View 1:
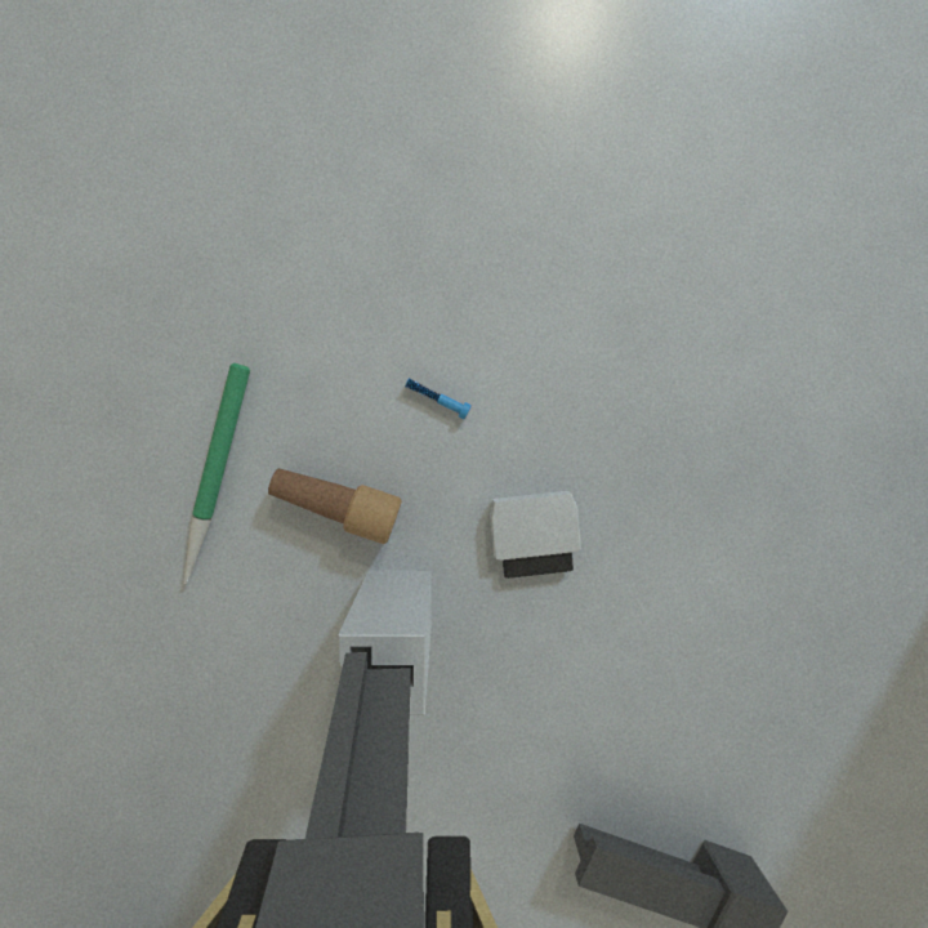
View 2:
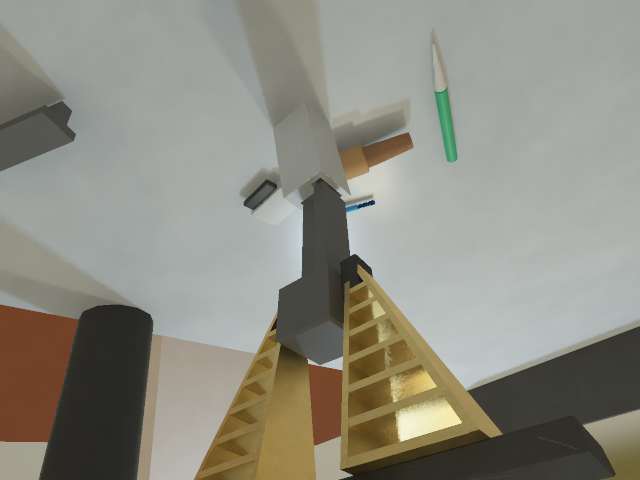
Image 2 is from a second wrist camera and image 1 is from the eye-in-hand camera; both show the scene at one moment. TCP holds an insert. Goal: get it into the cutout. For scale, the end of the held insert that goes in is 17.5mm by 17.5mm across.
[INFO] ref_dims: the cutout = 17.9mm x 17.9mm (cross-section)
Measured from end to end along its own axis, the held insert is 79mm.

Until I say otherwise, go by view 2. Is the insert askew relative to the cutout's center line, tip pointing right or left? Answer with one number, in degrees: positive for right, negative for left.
7
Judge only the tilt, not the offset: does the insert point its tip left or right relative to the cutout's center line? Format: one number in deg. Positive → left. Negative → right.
-7
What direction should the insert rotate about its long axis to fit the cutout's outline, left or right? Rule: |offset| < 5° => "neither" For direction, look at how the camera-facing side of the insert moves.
neither
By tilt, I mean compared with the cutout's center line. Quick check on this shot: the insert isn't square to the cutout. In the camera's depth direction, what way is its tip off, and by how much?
Away from the camera, 7°
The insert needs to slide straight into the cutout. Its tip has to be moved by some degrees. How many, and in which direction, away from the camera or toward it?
7 degrees, toward the camera.
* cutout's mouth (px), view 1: (382, 676)
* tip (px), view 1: (378, 678)
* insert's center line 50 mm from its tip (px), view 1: (358, 859)
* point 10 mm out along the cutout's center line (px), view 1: (377, 695)
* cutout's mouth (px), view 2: (317, 196)
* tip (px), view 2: (320, 200)
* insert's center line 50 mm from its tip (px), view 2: (322, 281)
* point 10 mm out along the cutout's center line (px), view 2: (321, 211)
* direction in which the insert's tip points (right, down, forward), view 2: [-0.01, -0.73, 0.69]
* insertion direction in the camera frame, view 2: [-0.15, -0.78, 0.60]
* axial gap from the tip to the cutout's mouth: 2.8 mm
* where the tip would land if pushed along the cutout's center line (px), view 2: (319, 196)
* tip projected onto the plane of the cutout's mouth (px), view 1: (380, 673)
